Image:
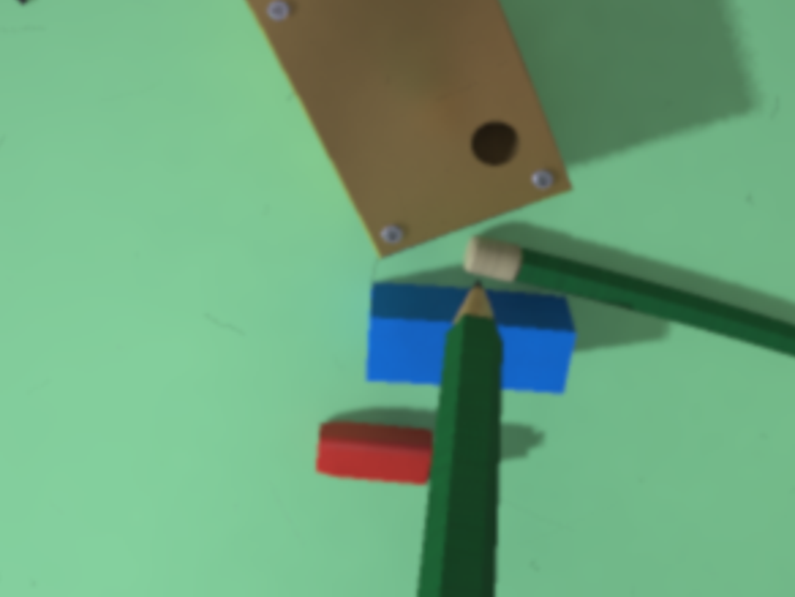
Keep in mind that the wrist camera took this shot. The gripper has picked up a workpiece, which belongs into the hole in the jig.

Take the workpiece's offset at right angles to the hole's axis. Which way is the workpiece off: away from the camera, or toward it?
away

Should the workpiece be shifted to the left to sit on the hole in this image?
No

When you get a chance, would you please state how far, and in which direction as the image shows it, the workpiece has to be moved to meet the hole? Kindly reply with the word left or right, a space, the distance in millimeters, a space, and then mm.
right 8.5 mm

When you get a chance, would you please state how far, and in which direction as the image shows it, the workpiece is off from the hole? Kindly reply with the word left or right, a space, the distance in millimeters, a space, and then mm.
left 8.5 mm

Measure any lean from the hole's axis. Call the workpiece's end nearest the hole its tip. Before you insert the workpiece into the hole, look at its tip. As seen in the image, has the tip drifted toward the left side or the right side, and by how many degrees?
The right side, 6 degrees

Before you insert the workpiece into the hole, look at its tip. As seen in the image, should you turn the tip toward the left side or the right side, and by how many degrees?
The left side, 6 degrees

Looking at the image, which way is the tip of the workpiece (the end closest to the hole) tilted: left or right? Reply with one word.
right
